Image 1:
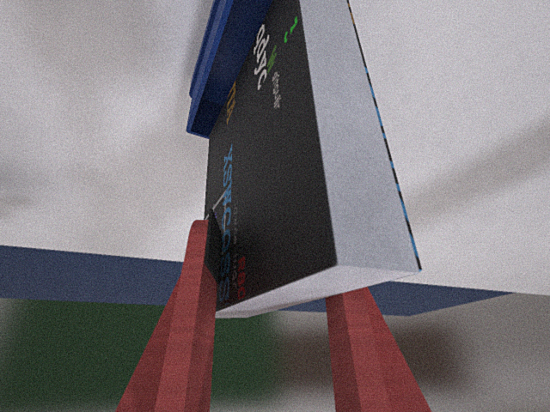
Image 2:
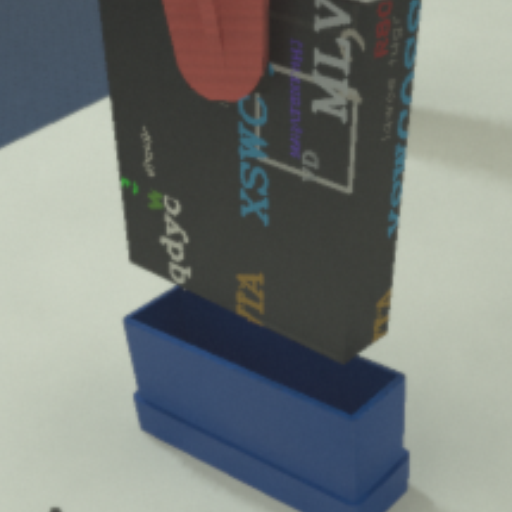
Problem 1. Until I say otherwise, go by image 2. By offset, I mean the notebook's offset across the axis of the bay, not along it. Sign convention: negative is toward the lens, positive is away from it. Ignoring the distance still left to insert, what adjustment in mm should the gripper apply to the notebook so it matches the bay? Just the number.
-12.1
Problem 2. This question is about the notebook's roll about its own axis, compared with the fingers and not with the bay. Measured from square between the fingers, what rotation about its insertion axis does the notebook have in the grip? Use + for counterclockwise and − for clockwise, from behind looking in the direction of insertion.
-27°
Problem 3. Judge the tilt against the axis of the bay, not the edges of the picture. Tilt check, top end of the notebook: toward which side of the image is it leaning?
Right
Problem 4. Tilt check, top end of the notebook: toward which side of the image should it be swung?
Left
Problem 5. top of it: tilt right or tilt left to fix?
left
